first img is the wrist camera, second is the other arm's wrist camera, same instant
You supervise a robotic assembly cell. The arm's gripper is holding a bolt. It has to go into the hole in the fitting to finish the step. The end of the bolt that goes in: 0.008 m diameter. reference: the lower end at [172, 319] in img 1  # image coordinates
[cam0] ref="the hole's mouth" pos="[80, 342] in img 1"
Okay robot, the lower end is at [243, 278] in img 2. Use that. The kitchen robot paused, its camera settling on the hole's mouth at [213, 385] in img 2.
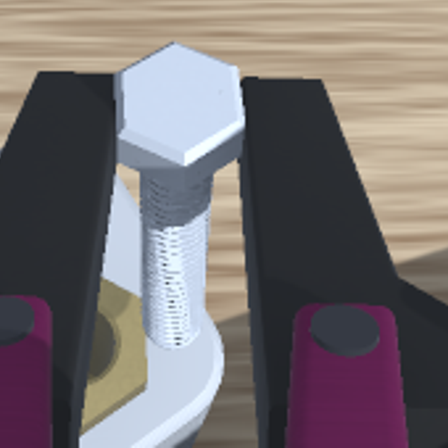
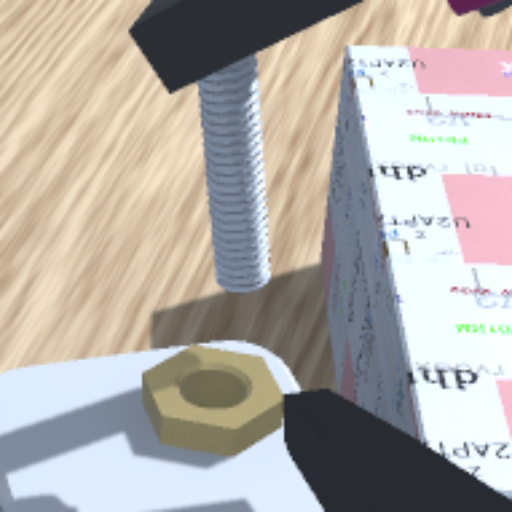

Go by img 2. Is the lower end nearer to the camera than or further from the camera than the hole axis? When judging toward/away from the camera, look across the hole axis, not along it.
Further
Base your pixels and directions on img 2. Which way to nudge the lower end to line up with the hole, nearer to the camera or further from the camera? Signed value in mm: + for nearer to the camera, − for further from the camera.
11
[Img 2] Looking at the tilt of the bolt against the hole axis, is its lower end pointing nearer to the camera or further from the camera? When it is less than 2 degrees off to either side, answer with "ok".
Further
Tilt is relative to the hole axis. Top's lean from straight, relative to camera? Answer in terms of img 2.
3° toward the camera.
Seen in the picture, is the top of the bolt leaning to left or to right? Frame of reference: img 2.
left
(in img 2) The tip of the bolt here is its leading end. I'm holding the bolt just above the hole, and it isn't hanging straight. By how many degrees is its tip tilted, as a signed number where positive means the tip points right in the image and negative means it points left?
7°
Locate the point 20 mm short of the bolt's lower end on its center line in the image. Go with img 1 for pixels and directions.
[174, 243]
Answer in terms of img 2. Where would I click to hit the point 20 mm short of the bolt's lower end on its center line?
[233, 153]
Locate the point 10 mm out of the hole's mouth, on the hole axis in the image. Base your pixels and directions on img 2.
[217, 325]
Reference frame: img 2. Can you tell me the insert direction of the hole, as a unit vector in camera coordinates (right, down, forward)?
[-0.02, 0.77, 0.64]
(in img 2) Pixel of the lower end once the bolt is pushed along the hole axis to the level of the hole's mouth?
[237, 342]
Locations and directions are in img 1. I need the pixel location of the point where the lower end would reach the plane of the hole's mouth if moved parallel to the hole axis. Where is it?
[164, 345]
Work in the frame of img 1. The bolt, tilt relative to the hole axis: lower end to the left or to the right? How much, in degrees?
5 degrees right
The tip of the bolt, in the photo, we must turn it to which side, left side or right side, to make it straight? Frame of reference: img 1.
left
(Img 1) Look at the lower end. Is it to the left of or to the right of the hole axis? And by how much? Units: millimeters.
11 mm right
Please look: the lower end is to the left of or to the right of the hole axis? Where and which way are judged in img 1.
Right
